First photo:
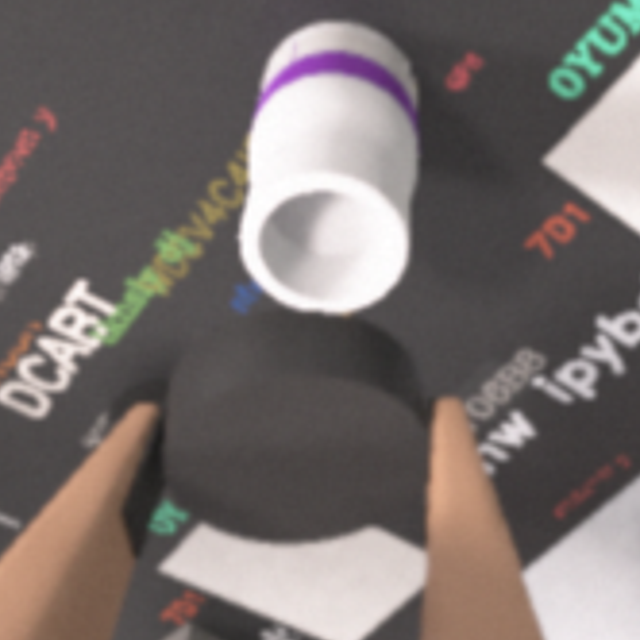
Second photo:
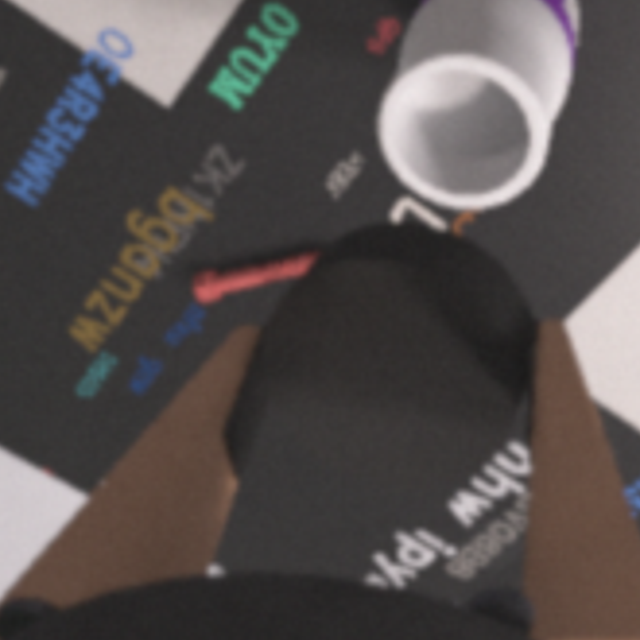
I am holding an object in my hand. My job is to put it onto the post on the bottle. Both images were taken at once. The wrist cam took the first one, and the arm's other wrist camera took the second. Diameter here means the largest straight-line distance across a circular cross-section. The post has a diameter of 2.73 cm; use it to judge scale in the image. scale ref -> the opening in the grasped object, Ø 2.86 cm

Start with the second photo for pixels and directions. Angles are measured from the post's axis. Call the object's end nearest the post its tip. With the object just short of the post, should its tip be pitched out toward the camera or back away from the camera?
Out toward the camera
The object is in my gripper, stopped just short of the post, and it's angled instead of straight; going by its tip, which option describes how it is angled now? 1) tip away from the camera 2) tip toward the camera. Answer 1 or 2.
1
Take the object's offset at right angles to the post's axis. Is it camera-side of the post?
No.
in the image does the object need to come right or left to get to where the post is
left
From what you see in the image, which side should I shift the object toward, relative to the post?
The left
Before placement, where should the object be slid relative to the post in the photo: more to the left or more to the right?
It should be slid more to the left.
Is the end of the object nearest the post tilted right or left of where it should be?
right
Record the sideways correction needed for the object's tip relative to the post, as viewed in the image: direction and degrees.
Left, 7.1°
